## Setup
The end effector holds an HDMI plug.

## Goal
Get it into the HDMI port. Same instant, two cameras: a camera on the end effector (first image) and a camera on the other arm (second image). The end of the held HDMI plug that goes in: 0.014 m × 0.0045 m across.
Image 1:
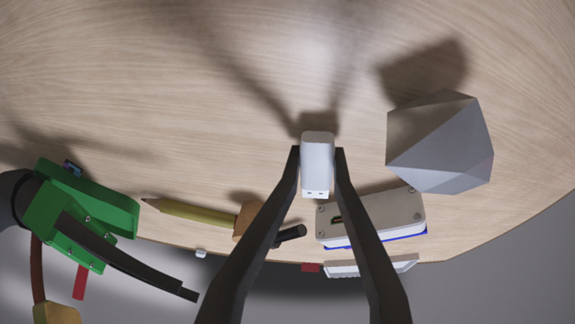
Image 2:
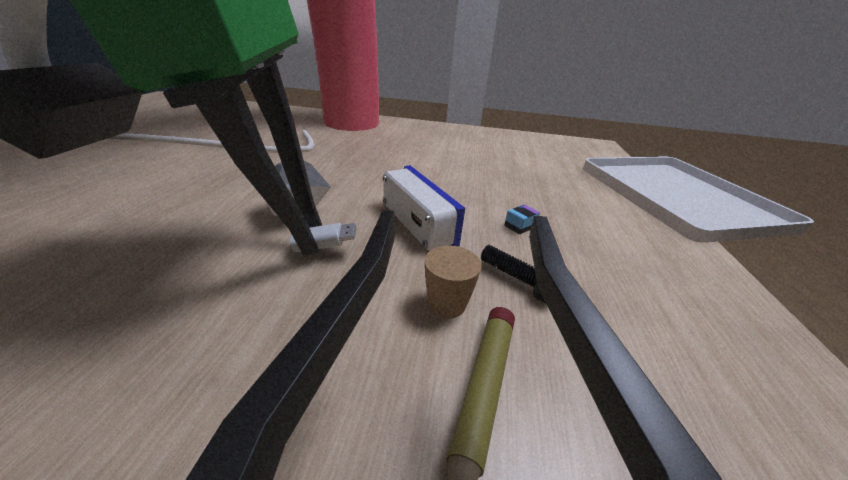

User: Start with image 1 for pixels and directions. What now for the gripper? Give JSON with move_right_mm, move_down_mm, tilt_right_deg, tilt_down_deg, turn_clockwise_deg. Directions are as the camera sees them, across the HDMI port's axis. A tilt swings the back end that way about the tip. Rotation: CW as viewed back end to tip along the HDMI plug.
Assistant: {"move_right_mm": 0.2, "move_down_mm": -1.6, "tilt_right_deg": -26, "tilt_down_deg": 11, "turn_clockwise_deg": 0}

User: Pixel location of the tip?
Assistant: (315, 195)

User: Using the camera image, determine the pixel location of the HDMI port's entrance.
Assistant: (340, 219)

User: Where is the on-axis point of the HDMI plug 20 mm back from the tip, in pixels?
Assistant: (316, 169)

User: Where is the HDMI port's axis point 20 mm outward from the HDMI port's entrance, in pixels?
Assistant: (331, 208)

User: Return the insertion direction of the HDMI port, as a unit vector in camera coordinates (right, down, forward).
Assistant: [0.49, 0.51, 0.71]

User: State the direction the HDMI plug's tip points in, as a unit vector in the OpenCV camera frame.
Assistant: [0.04, 0.73, 0.68]

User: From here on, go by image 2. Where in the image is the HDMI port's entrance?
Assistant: (416, 219)

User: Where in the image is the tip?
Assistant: (354, 231)

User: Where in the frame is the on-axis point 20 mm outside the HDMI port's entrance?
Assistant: (390, 225)

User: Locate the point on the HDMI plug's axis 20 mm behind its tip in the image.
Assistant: (324, 236)

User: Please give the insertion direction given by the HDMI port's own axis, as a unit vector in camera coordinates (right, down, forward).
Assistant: [0.87, -0.23, 0.44]

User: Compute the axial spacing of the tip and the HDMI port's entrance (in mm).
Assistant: 45

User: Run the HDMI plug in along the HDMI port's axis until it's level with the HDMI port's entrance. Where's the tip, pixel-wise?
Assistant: (416, 217)

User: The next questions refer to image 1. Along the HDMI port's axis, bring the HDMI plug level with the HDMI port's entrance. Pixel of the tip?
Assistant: (340, 221)

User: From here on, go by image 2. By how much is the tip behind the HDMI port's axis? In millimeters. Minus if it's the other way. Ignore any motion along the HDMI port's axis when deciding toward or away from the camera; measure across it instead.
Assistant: -1

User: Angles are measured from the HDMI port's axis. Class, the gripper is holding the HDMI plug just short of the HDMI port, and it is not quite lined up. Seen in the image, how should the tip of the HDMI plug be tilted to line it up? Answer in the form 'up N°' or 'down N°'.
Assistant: up 3.4°

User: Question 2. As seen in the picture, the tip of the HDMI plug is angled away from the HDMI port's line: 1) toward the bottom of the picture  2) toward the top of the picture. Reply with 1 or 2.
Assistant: 1
